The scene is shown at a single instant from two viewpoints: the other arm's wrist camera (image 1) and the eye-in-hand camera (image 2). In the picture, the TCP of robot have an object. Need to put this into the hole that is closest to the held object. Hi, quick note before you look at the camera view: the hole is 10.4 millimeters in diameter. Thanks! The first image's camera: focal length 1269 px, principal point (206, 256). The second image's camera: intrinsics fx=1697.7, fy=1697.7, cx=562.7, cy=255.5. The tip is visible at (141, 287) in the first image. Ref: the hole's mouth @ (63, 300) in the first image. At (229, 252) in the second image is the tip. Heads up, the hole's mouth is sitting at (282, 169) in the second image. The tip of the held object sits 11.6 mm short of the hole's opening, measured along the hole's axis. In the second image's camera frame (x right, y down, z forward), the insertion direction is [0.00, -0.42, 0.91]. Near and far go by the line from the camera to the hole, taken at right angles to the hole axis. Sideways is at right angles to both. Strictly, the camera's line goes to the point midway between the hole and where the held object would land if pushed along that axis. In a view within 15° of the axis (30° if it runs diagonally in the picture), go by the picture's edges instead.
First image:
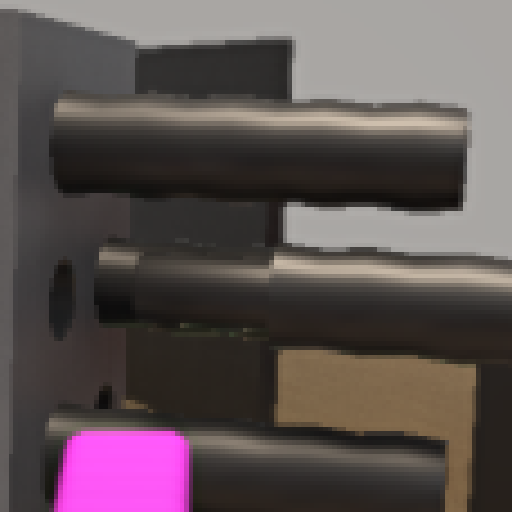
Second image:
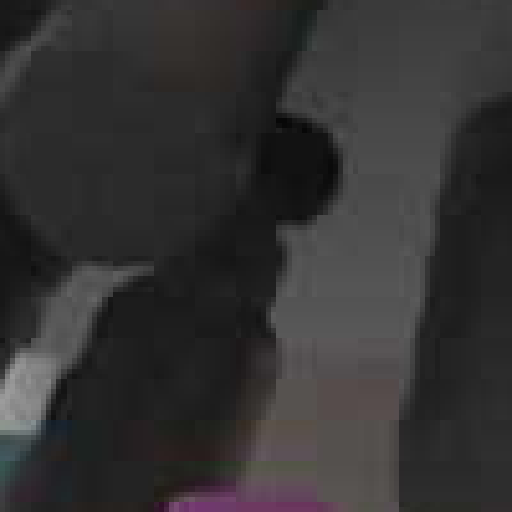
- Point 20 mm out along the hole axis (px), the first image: (207, 310)
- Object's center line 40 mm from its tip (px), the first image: (451, 308)
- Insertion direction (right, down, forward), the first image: [-0.98, -0.06, 0.21]
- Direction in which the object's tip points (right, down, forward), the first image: [-0.98, -0.06, 0.21]
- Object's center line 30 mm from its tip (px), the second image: (148, 439)
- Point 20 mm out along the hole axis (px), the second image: (243, 265)
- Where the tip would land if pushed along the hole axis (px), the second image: (252, 197)
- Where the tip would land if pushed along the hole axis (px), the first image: (57, 281)
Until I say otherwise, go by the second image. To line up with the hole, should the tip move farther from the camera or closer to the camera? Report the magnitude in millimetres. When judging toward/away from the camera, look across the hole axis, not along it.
Closer, 4 mm
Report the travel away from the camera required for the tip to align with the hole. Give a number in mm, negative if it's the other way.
-4
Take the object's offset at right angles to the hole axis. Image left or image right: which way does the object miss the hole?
Image left
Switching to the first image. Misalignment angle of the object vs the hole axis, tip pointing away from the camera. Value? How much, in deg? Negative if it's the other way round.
0.0
